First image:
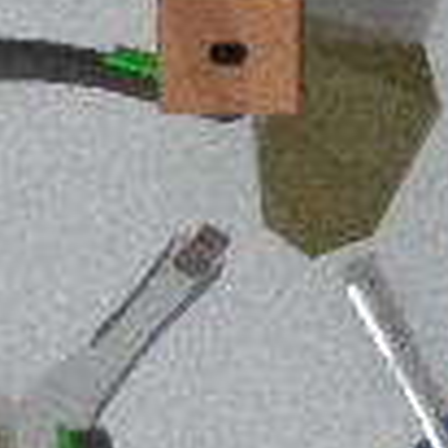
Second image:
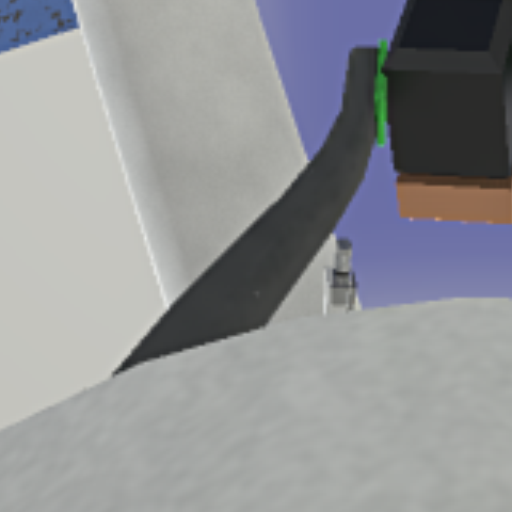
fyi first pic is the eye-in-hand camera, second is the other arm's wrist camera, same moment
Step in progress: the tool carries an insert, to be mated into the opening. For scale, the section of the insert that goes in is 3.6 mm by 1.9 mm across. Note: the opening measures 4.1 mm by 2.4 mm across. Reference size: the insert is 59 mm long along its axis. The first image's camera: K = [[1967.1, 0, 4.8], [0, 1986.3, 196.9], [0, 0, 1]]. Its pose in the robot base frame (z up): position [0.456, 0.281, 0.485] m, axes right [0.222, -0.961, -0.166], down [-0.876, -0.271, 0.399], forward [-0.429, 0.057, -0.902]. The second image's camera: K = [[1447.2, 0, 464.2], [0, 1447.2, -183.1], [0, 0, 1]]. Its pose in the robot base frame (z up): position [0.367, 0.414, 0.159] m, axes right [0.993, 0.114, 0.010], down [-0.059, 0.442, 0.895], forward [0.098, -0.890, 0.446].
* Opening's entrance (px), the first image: x=227, y=53
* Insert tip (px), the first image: x=215, y=235
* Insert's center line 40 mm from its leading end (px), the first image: x=46, y=428
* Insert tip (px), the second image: x=344, y=243
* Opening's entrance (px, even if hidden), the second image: x=468, y=180
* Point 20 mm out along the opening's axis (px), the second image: x=479, y=300
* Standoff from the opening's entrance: 10.9 mm
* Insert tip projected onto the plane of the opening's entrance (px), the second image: x=334, y=177
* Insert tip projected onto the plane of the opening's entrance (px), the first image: x=222, y=200
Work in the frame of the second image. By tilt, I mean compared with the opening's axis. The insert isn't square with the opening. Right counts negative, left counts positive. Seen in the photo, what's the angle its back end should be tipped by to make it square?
-12°
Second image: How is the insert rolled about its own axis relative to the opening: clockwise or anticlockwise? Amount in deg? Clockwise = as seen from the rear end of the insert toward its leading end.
Unclear from this view: somewhere between 32 deg clockwise and 0 deg. A closer look or another angle would help.
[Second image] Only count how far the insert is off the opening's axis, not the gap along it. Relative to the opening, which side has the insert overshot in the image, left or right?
Left
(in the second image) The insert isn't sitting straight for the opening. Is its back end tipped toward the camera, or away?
Toward
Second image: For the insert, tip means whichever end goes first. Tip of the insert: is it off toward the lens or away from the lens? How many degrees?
Away from the lens, 17°
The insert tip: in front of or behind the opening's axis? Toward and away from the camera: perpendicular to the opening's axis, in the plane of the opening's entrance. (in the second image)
Behind
